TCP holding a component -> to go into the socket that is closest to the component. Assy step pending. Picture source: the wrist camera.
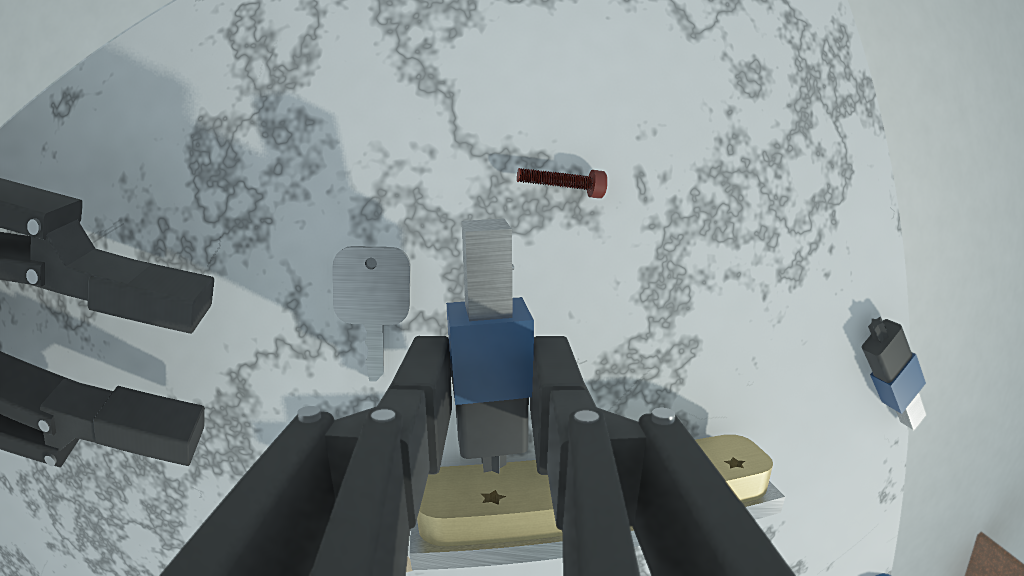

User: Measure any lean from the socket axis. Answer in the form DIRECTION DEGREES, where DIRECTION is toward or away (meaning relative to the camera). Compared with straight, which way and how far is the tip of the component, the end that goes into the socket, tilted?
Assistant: away 9
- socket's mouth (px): [492, 497]
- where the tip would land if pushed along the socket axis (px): [494, 501]

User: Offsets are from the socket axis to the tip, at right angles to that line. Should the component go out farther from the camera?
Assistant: Yes
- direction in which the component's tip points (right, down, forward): [0.02, 0.93, 0.36]
